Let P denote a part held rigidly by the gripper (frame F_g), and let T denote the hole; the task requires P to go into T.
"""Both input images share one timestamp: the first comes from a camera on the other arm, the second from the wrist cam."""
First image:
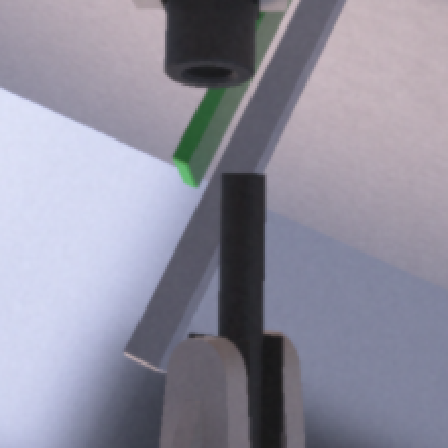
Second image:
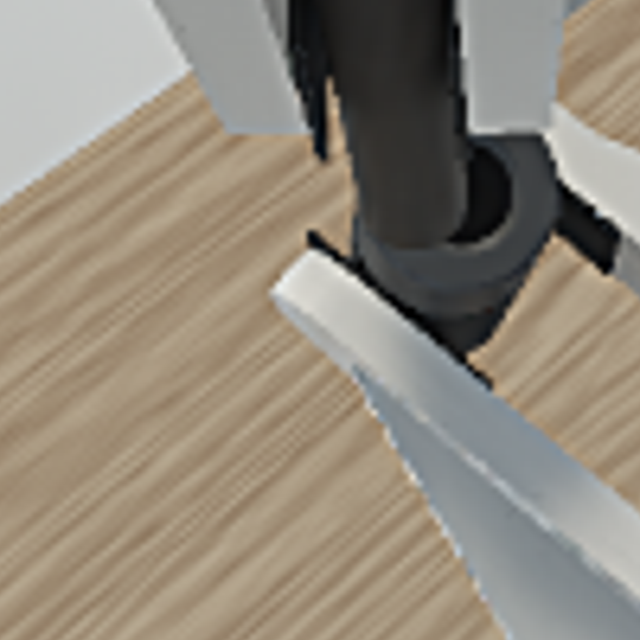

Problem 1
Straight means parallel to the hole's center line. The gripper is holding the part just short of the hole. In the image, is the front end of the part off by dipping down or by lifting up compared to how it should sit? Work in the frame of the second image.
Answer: down
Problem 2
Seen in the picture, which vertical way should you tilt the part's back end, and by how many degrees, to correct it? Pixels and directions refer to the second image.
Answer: Down, 5°
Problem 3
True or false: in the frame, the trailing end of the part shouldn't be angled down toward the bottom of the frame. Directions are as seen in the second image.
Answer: False
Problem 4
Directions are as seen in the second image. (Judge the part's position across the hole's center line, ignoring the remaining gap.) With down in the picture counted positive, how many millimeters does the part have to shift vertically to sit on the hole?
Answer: -3.5 mm
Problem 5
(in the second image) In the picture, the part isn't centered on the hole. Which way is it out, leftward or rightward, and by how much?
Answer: Leftward, 3.9 mm
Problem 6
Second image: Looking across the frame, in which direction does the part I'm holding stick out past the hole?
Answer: To the left.
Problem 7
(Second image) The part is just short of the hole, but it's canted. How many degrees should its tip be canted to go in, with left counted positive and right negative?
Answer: +5°
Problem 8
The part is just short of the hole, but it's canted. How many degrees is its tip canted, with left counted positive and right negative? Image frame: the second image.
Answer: -5°
